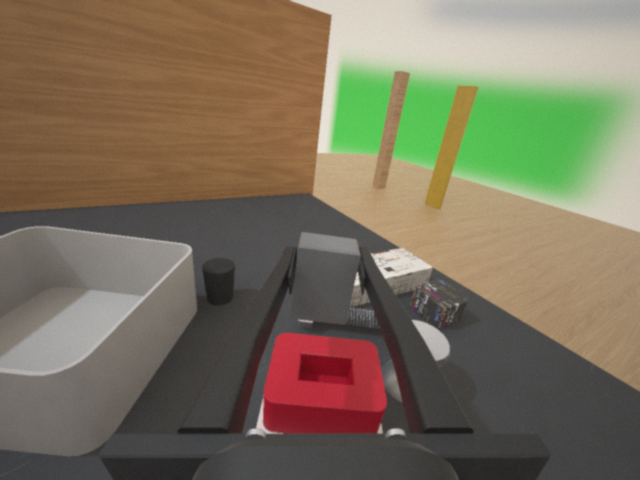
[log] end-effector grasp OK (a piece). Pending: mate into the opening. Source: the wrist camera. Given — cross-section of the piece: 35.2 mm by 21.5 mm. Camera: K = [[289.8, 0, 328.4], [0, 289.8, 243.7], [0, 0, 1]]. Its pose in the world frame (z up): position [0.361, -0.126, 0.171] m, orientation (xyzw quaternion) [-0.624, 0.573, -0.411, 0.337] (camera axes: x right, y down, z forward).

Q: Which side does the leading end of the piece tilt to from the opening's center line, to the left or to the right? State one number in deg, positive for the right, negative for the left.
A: -1
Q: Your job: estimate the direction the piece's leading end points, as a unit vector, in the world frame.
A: [-0.03, 0.02, -1.00]
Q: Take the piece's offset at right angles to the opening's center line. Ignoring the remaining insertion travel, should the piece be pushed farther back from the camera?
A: No.
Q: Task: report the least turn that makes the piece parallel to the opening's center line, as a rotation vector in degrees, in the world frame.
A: [-1, -2, 0]
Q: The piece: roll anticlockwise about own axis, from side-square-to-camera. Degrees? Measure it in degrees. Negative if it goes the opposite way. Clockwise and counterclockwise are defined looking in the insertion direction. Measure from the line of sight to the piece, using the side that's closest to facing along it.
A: +4
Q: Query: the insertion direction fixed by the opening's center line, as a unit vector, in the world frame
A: [0.00, 0.00, -1.00]
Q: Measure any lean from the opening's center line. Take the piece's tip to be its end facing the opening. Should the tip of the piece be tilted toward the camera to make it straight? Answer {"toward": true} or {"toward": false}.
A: {"toward": false}
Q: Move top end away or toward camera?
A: toward
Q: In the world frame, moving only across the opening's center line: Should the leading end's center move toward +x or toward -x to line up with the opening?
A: -x
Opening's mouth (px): (326, 367)
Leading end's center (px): (318, 312)
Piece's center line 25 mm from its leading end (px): (323, 280)
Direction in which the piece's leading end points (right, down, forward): [-0.15, 0.90, 0.40]
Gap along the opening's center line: 35.0 mm
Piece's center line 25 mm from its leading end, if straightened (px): (322, 280)
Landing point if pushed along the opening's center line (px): (312, 351)
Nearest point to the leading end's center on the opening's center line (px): (333, 327)
